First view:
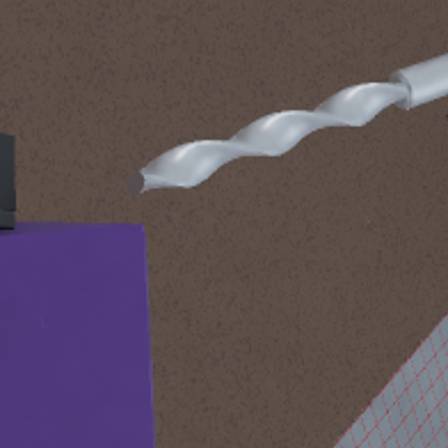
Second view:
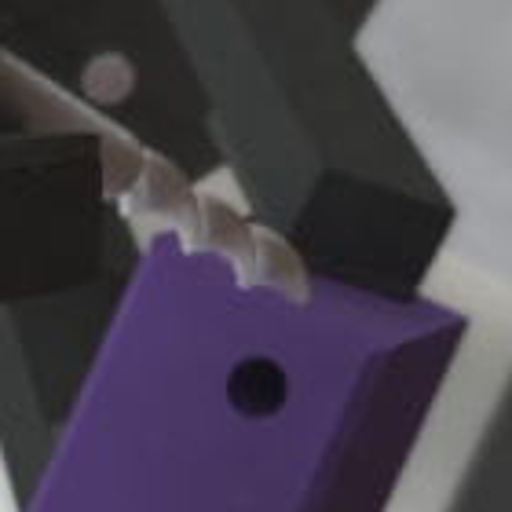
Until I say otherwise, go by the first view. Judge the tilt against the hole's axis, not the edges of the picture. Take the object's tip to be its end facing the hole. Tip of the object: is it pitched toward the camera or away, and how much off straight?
Away, 9°

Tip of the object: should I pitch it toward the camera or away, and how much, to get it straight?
Toward, 9°

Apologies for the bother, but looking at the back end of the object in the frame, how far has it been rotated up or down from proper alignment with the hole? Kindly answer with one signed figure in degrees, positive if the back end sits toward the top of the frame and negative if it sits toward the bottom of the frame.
+14°

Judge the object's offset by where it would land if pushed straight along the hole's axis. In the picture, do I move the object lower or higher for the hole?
Move it lower in the picture.

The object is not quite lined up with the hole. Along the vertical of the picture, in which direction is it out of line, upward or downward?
Upward
